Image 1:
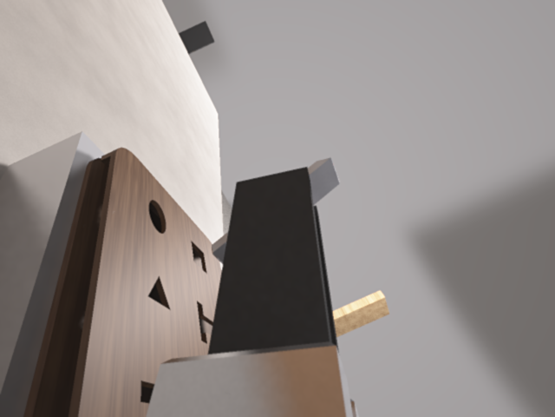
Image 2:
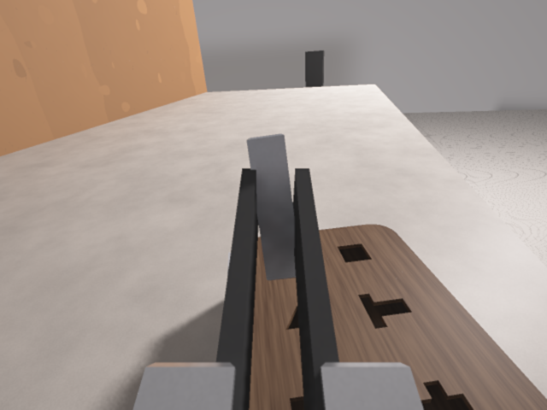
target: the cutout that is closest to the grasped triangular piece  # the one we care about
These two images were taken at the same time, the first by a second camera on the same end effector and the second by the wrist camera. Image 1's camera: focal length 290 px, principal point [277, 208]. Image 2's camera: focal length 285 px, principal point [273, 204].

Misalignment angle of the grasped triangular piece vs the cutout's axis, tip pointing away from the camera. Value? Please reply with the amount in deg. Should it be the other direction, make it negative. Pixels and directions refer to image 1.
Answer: -9
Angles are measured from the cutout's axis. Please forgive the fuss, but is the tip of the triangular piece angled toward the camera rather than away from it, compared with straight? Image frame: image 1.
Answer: Yes
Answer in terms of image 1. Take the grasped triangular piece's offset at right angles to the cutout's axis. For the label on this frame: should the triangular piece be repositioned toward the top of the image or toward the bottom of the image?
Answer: Bottom
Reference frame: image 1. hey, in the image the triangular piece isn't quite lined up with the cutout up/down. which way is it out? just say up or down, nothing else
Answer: up
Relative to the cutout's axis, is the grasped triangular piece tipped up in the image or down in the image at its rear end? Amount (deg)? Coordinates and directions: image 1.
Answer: 15 degrees up
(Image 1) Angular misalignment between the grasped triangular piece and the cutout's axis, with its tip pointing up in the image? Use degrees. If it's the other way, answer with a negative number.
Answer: -15
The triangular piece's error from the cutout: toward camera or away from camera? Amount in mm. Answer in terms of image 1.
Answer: Toward camera, 4.1 mm.
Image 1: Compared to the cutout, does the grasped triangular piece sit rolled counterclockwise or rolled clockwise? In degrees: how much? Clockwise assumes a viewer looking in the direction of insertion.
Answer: 7 degrees clockwise
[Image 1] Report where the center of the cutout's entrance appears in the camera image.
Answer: [159, 293]
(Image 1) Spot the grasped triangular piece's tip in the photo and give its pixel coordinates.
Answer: [217, 257]
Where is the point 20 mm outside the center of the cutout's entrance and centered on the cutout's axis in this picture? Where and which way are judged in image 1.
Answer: [215, 268]
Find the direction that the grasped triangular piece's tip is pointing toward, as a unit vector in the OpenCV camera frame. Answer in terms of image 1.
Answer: [-0.77, 0.62, -0.16]
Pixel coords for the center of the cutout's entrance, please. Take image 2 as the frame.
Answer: [300, 319]
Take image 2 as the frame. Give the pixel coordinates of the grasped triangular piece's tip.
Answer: [284, 275]
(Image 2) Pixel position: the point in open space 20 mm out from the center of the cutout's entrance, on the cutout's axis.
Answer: [298, 280]
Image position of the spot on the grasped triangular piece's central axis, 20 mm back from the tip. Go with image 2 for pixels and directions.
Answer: [276, 219]
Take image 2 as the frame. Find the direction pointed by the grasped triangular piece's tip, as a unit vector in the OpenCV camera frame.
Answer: [0.13, 0.98, 0.18]
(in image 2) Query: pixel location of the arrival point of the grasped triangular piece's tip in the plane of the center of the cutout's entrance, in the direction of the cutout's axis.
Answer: [287, 322]
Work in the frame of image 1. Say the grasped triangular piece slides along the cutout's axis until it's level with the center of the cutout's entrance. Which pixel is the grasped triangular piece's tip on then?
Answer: [150, 288]
